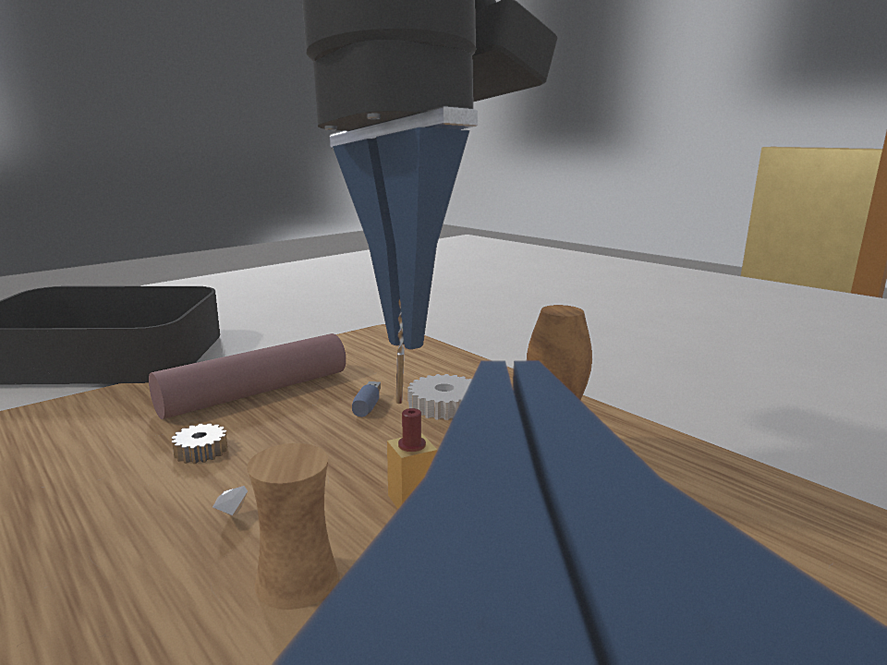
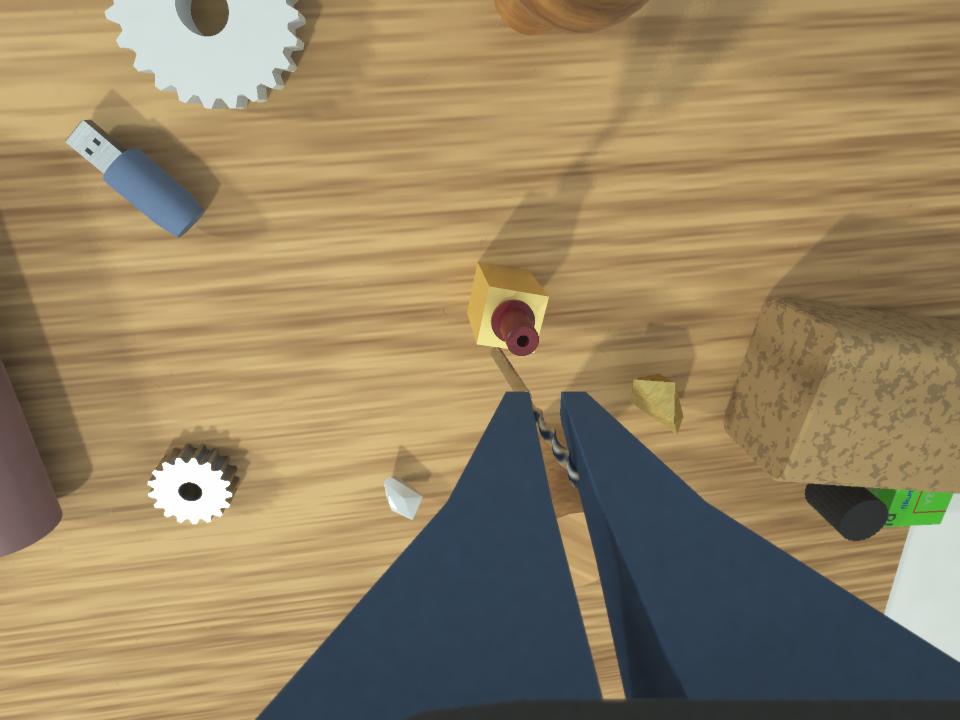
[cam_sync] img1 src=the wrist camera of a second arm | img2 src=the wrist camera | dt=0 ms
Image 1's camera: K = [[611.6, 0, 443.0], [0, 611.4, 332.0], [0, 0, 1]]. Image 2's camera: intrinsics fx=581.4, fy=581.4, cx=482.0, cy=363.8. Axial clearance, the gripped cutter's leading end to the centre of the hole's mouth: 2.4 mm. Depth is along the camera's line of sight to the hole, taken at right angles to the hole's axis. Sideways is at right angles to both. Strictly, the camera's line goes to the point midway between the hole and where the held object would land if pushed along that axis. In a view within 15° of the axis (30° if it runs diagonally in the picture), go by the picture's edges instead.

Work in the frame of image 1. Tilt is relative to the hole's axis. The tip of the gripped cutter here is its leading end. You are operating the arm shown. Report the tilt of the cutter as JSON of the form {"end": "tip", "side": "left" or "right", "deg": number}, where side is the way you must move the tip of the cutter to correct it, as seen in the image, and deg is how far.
{"end": "tip", "side": "right", "deg": 2}
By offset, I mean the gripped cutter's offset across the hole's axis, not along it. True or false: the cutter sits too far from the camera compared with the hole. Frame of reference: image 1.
True
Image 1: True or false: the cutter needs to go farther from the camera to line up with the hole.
False
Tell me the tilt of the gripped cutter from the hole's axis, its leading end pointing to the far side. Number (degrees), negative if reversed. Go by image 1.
7
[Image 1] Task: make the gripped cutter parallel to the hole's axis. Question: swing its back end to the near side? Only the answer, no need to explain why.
no
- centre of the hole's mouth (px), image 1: (411, 411)
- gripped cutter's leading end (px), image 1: (399, 402)
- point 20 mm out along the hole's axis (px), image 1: (411, 371)
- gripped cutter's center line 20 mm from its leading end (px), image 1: (400, 364)
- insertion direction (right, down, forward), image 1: [-0.01, 0.95, 0.31]
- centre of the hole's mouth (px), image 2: (523, 341)
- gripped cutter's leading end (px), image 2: (495, 351)
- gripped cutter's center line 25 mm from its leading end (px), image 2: (524, 396)
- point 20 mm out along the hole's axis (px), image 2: (538, 371)
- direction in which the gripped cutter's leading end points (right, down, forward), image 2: [-0.24, -0.42, 0.88]
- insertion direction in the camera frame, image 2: [-0.12, -0.39, 0.91]
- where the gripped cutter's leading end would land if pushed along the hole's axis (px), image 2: (494, 348)
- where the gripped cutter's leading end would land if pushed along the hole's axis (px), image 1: (399, 407)
